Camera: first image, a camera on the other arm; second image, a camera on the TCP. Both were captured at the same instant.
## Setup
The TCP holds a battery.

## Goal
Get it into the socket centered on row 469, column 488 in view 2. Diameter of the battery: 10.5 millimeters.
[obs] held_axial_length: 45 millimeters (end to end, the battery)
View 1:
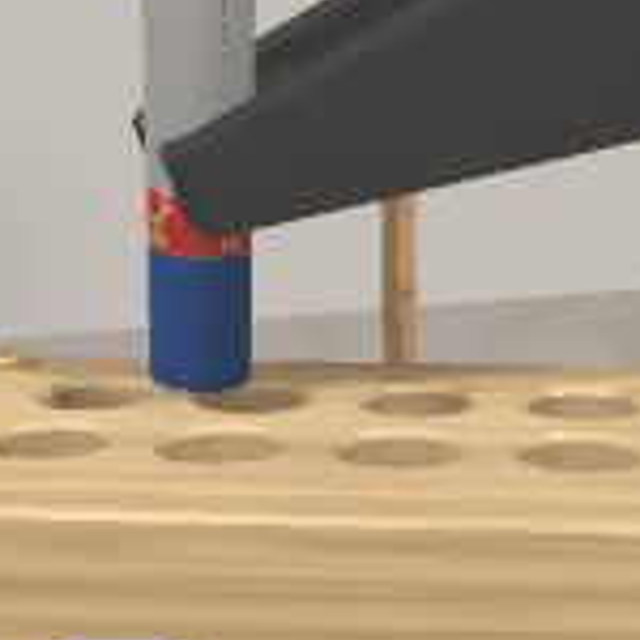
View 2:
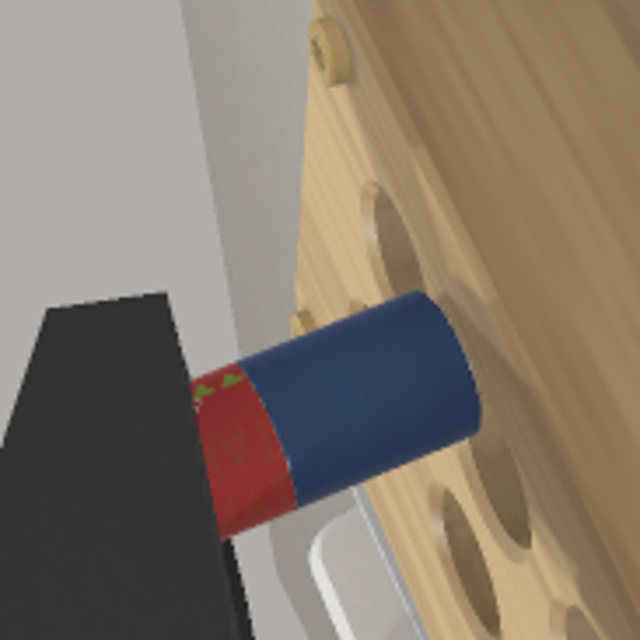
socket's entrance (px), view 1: (255, 396)
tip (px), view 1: (200, 379)
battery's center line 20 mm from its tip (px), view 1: (199, 178)
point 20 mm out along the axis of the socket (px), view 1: (244, 188)
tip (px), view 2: (448, 360)
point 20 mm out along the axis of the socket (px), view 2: (206, 560)
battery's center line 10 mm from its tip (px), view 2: (312, 416)
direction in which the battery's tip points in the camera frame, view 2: [0.92, -0.36, 0.15]
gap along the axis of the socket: 1 mm
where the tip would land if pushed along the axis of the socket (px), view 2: (456, 358)
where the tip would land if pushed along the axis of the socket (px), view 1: (201, 384)

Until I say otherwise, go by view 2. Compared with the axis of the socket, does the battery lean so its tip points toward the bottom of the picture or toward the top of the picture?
up

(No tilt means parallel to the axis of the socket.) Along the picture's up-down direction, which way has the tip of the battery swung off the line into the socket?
Upward

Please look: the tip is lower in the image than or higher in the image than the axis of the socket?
higher

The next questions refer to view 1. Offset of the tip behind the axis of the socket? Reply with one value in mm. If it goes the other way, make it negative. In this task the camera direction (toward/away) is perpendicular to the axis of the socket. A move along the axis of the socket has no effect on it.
5

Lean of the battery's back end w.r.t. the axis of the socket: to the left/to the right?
right

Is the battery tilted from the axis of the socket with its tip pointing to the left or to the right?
left
